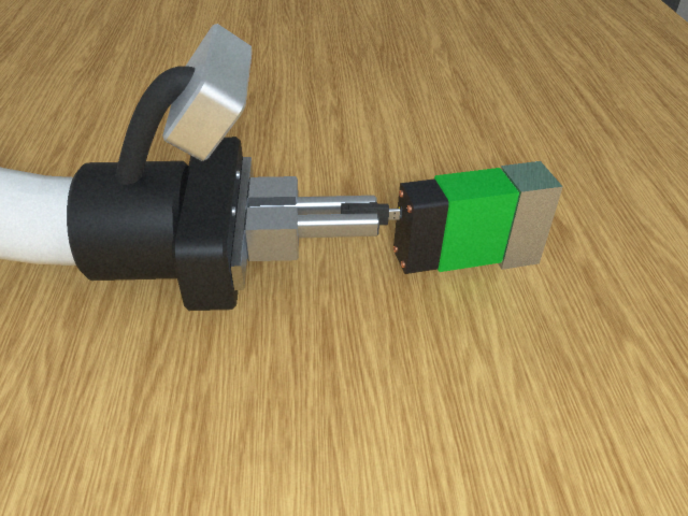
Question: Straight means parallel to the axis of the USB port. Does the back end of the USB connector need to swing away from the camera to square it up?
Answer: No
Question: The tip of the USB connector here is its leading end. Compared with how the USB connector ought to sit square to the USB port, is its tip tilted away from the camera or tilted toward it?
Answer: Toward it
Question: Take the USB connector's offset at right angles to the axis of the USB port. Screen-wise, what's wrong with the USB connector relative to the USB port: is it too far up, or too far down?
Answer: It's too far down on the screen.
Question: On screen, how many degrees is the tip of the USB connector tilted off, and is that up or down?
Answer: 6°, down
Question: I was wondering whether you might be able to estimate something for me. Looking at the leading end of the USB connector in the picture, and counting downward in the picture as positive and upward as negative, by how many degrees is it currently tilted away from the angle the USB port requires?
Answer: +6°
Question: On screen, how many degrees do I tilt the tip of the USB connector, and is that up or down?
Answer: 6°, up
